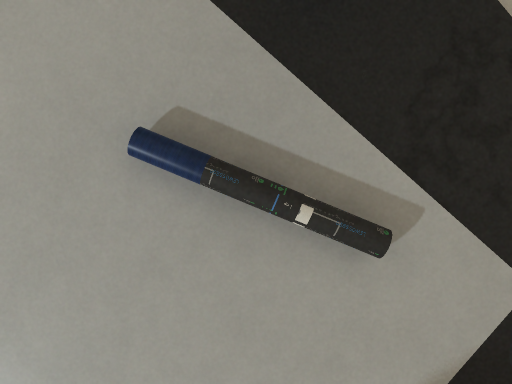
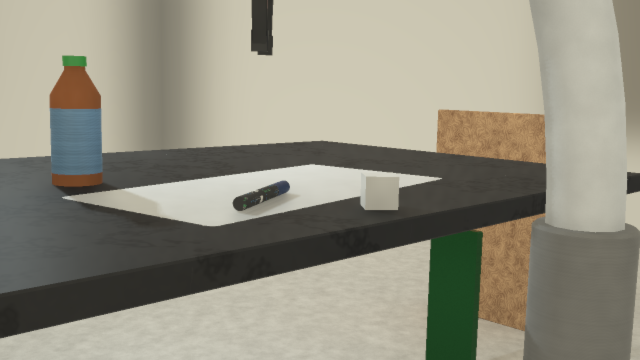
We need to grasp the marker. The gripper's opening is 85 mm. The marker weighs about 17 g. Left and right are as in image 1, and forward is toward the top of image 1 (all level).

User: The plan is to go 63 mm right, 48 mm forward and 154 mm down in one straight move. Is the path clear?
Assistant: Yes
